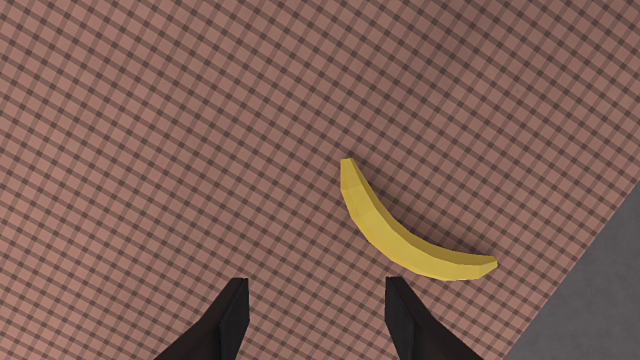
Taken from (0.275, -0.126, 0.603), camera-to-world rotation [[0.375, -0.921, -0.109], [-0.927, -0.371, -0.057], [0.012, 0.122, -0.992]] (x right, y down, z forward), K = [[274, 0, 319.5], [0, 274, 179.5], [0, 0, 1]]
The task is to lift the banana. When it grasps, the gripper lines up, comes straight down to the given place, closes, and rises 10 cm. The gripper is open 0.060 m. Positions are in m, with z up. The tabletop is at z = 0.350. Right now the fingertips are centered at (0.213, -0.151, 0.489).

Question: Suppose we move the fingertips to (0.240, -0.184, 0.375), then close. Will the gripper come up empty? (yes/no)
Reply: yes
